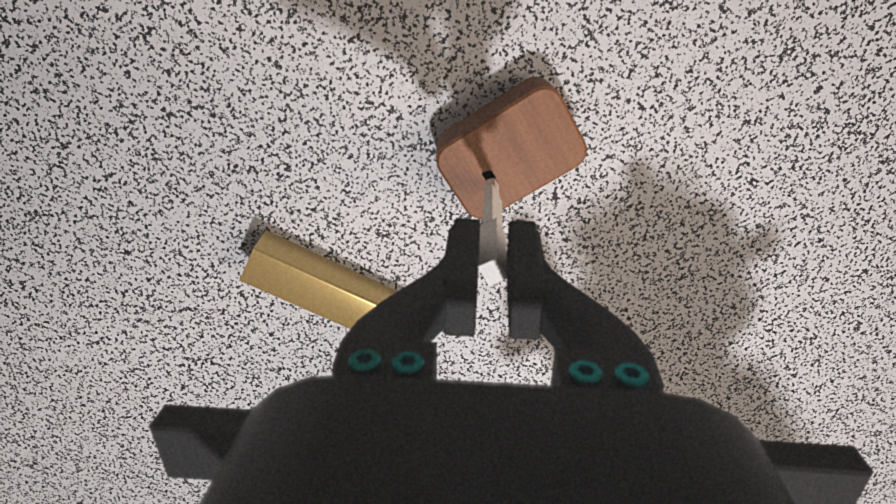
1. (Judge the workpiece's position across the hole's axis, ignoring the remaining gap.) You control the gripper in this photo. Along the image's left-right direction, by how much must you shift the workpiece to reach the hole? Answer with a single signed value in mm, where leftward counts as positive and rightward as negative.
+0.7 mm
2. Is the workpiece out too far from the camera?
Yes
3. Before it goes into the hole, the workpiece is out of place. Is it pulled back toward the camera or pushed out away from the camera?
Pushed out
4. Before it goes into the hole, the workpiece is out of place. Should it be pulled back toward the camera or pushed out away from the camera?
Pulled back
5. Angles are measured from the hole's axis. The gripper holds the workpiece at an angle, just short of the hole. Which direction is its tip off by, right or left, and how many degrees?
Right, 5 degrees
